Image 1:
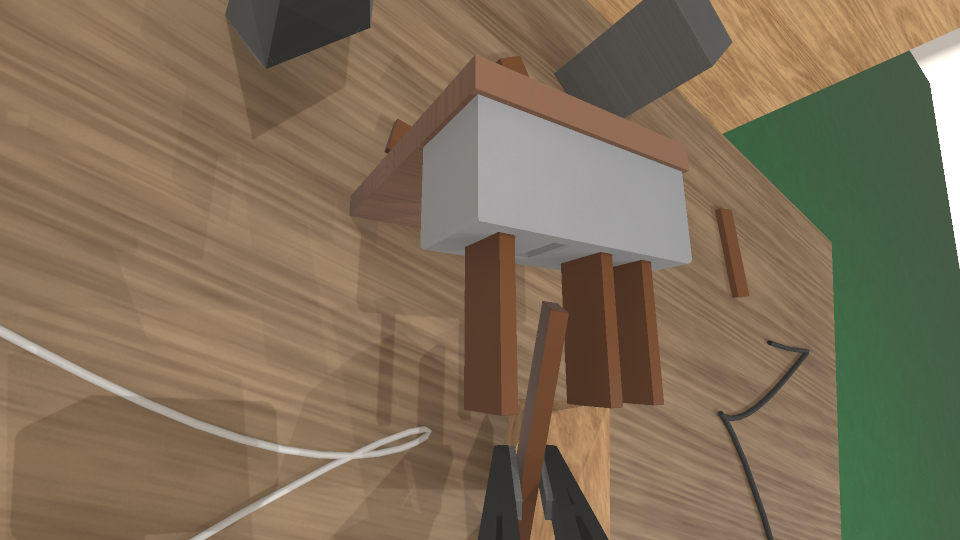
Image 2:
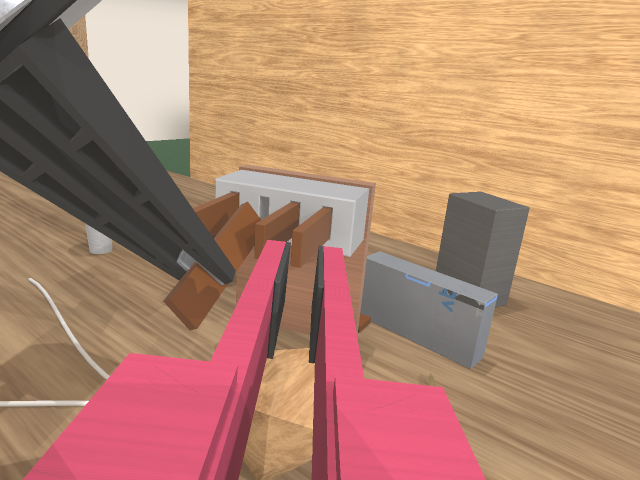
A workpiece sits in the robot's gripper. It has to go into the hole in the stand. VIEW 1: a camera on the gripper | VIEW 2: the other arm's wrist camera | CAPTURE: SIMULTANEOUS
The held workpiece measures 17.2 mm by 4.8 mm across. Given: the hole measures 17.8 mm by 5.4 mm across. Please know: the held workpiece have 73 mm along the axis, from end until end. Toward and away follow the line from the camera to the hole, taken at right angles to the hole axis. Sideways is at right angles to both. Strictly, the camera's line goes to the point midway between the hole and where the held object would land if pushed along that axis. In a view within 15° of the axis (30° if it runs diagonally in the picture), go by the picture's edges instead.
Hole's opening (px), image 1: [540, 251]
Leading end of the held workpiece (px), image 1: [554, 306]
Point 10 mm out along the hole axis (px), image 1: [541, 285]
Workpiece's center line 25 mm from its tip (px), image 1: [540, 392]
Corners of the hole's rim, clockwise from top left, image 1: [514, 257], [554, 243], [568, 246], [528, 259]
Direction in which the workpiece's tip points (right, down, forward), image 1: [0.16, -0.99, -0.06]
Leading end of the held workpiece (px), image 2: [254, 215]
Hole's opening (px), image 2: [263, 212]
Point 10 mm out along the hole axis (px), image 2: [255, 217]
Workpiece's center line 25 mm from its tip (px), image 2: [233, 244]
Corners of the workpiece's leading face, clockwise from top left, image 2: [241, 204], [248, 201], [266, 227], [260, 229]
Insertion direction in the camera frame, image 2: [0.33, -0.29, 0.90]
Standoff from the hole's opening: 16.2 mm
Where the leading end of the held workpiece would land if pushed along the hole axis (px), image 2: [267, 208]
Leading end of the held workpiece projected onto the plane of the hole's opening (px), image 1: [552, 250]
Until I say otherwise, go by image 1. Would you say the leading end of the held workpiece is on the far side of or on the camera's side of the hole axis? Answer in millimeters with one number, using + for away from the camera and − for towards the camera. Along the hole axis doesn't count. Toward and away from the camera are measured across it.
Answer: -0.7
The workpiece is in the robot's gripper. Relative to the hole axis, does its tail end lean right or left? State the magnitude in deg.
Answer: 12° left
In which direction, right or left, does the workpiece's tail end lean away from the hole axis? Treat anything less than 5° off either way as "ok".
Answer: Left
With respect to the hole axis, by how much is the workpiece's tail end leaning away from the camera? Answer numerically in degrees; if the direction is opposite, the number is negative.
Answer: 15
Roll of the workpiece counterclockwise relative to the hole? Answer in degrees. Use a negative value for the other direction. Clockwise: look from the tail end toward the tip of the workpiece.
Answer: 32
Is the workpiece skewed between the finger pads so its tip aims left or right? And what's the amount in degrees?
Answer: 9° right
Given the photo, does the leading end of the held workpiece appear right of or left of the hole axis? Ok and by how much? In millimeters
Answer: 3.5 mm right
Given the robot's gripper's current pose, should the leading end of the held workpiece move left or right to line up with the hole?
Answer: Left
